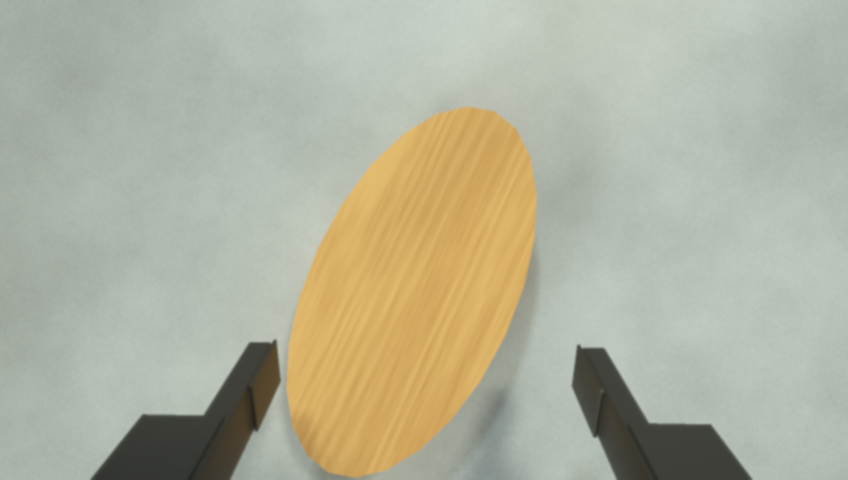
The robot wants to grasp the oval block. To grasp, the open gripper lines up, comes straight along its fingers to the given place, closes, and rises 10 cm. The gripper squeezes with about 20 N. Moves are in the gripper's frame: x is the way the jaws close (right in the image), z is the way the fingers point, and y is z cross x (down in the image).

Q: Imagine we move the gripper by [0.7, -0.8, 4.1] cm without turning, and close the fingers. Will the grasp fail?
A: Yes.
